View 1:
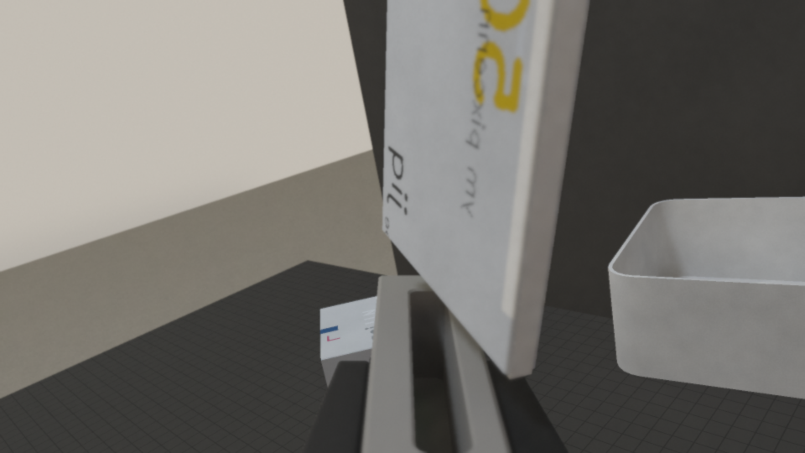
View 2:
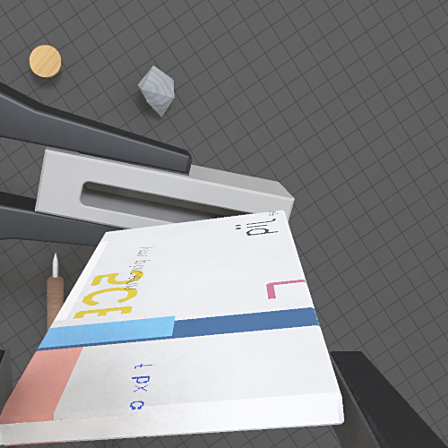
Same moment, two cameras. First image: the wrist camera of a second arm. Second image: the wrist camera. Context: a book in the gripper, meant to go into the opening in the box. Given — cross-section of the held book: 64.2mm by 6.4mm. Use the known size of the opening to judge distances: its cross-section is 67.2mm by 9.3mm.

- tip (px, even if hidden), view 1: [443, 288]
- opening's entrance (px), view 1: [434, 349]
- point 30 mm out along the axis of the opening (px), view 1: [436, 212]
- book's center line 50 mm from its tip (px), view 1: [460, 55]
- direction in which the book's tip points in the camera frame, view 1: [-0.04, 0.91, 0.41]
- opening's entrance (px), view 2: [170, 210]
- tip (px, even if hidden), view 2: [193, 229]
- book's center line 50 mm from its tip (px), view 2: [185, 282]
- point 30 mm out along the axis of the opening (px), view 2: [175, 235]
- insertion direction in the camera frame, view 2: [0.00, -0.26, 0.96]
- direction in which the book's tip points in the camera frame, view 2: [0.14, -0.26, 0.95]
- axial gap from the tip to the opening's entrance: 10.3 mm
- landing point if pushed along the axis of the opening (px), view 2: [191, 220]
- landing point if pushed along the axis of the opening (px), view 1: [442, 331]

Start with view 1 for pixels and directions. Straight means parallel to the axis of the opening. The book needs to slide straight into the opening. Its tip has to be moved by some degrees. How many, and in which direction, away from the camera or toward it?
8 degrees, toward the camera.

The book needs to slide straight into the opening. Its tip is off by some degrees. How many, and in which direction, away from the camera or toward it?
8 degrees, away from the camera.

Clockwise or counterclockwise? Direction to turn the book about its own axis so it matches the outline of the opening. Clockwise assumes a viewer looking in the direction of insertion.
clockwise

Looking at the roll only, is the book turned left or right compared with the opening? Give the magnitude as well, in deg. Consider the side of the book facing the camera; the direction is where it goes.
right, 21°

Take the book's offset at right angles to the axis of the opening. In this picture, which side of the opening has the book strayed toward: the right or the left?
It has strayed toward the right.

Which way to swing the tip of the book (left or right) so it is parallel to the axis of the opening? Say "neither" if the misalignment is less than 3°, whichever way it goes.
neither

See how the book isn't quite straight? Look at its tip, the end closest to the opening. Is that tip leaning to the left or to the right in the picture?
Left

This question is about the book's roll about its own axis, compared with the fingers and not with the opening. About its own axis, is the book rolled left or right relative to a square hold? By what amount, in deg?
right, 10°

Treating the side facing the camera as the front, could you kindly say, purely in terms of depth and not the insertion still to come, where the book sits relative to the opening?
Behind it

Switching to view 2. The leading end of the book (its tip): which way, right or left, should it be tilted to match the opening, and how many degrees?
Left, 8°

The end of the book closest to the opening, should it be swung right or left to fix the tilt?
It should be swung left.

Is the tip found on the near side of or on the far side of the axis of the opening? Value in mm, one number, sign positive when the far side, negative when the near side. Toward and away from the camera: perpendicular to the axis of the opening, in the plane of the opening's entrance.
5.9

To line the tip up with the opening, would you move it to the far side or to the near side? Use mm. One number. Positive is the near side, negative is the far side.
5.9
